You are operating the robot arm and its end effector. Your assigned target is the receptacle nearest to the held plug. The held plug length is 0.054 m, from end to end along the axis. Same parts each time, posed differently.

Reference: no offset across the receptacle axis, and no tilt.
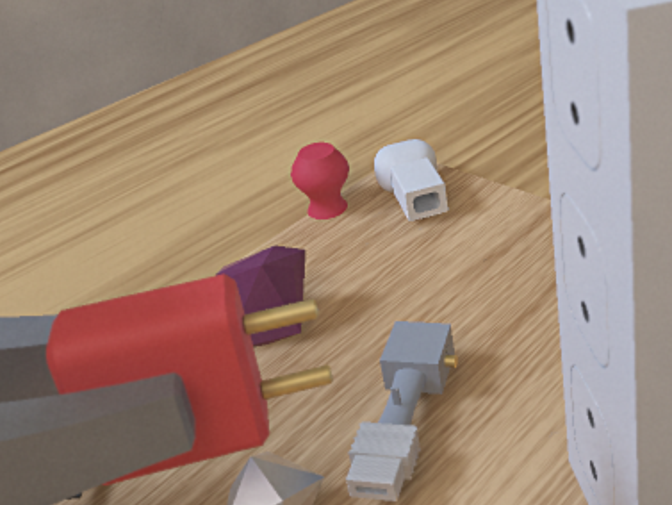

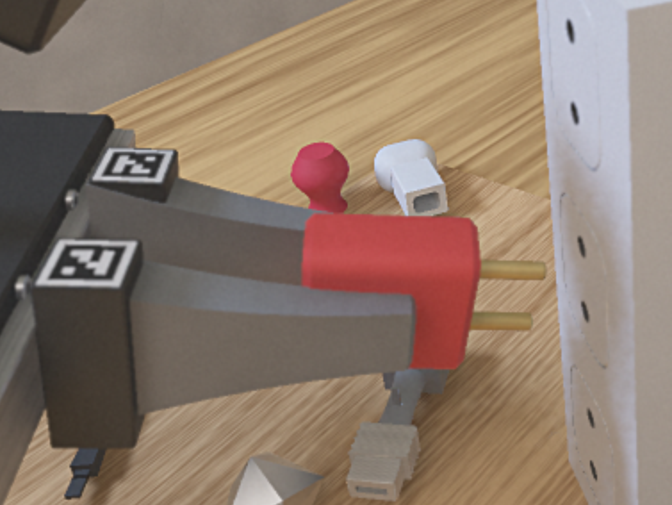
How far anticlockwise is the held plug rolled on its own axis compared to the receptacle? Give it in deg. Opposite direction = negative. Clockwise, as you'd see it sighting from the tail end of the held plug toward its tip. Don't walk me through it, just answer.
-15
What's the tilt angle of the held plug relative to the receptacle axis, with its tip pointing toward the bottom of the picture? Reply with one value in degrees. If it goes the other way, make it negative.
14
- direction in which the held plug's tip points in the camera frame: [0.99, 0.04, 0.12]

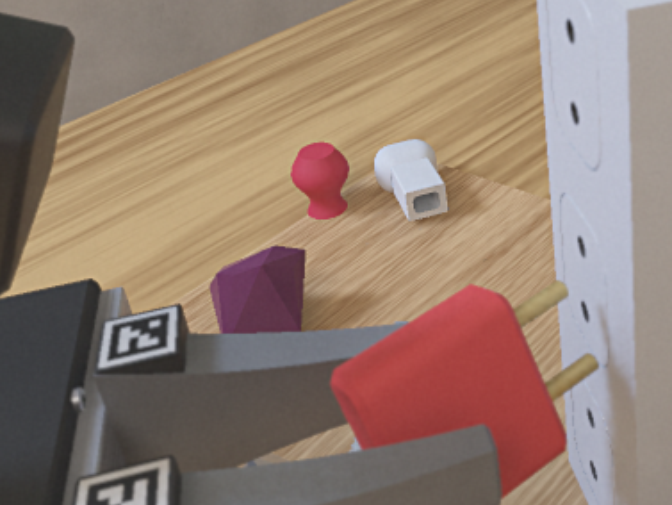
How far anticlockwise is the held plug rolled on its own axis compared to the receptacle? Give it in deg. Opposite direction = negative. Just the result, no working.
20
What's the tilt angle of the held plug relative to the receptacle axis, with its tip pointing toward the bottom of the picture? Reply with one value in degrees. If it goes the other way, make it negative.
-18
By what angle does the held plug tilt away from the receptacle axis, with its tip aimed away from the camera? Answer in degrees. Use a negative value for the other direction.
12
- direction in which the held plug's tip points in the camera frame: [0.80, -0.43, 0.41]

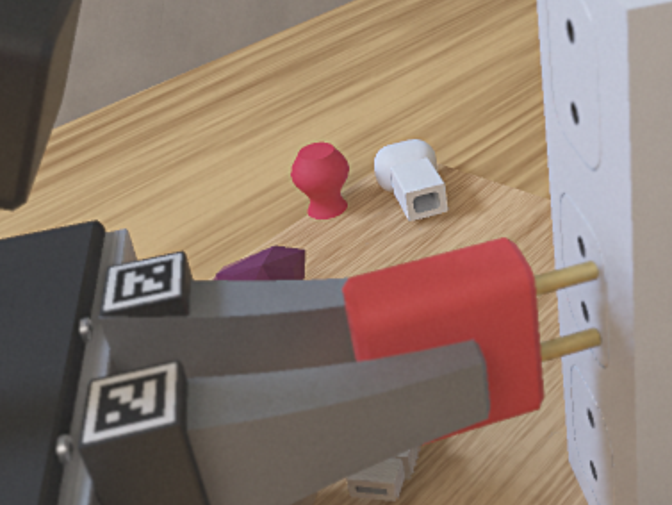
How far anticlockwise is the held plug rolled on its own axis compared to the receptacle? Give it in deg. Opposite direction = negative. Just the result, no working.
-1
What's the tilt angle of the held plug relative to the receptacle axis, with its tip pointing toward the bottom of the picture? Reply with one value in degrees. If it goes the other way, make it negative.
-2
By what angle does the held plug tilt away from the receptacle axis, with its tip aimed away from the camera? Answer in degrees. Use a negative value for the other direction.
2
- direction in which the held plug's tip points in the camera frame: [0.95, -0.22, 0.21]
